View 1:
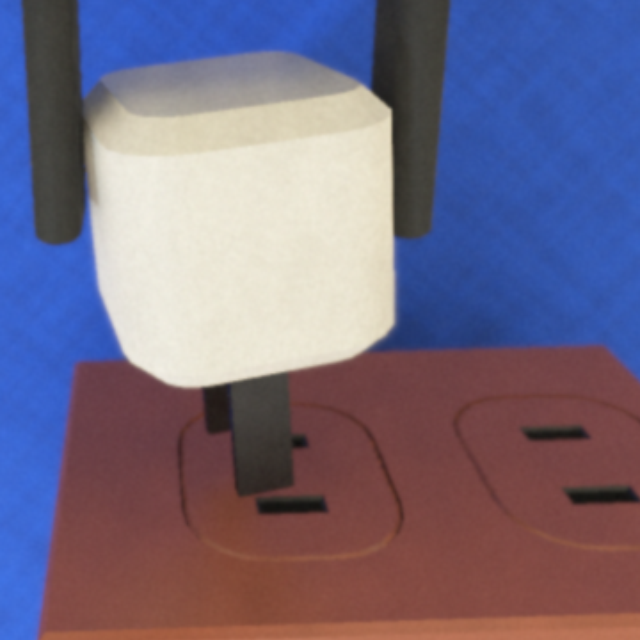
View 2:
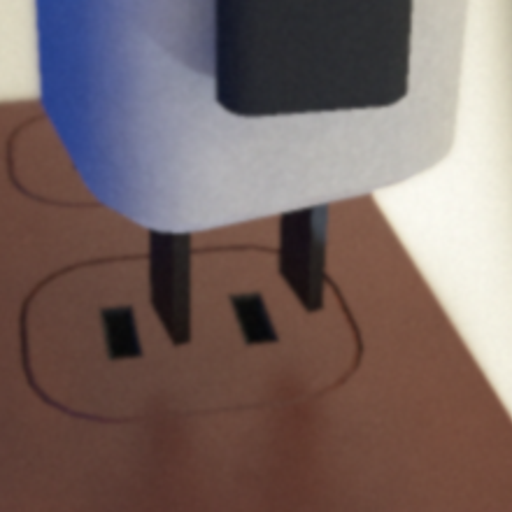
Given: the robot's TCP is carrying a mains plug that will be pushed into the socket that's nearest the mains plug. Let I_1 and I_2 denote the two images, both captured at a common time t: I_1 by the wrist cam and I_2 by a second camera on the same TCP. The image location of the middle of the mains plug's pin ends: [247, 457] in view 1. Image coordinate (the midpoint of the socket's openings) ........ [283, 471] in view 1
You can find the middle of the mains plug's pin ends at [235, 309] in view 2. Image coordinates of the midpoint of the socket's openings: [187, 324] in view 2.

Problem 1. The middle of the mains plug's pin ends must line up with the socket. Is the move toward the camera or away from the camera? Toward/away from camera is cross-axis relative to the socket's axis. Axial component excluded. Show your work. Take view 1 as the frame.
View 1: tip at [247, 457], socket at [283, 471]
View 2: tip at [235, 309], socket at [187, 324]
Let g be the gap along the axis, d the offset away from view 1's camera, and s the offset to the right in view 1
s ≈ -4.2 mm
In view 1 it looks 1.3 mm out along the axis: 0.82 g + 0.57 d + 0.01 s = 1.3
In view 2 it looks 4.4 mm across the axis (right is positive): -1.0 d - 0.03 s = 4.4
Solving: g = 4.6 mm, d = -4.3 mm
Answer: Away
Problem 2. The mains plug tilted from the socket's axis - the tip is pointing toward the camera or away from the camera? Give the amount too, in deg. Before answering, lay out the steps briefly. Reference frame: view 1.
Tip at [247, 457]
30 mm back along its center line: [230, 215]
If it were straight, that would be at [248, 214]
The difference has a component of 0.8 px toward the camera
At about 3.2 px/mm, that's 0.8 / 3.2 = 0.2 mm
Its rear end leans asin(0.2 / 30) = 0° that way
Answer: 0°
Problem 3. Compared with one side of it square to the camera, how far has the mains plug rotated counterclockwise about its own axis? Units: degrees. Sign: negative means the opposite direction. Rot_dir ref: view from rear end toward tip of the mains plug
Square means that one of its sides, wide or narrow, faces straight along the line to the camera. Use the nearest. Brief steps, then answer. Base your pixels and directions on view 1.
Across its tip, its midline runs from [221, 463] to [273, 452]
Square to the camera, that would run from [220, 459] to [274, 456]
So it's rolled about 15° counterclockwise
Answer: 15
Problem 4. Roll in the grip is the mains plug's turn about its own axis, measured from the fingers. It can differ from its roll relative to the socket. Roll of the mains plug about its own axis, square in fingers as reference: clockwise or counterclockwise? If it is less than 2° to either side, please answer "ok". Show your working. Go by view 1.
Across its tip, its midline runs from [221, 463] to [273, 452]
Square in the fingers, that would run from [220, 460] to [274, 455]
So it's rolled about 11° counterclockwise
Answer: Counterclockwise
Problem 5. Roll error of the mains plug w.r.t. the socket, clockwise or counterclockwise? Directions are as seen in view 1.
Counterclockwise
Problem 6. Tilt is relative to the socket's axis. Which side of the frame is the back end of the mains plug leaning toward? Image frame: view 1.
Left
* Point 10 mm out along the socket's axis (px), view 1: [284, 398]
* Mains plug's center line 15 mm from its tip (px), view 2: [238, 166]
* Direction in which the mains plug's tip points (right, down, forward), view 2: [0.01, 0.92, 0.39]
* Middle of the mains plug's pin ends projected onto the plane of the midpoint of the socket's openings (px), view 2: [235, 351]
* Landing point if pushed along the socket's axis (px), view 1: [247, 491]
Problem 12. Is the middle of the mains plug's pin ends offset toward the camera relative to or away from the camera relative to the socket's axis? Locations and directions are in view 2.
Toward
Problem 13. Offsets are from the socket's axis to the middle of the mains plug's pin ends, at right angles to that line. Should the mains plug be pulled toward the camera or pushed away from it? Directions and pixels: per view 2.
pushed
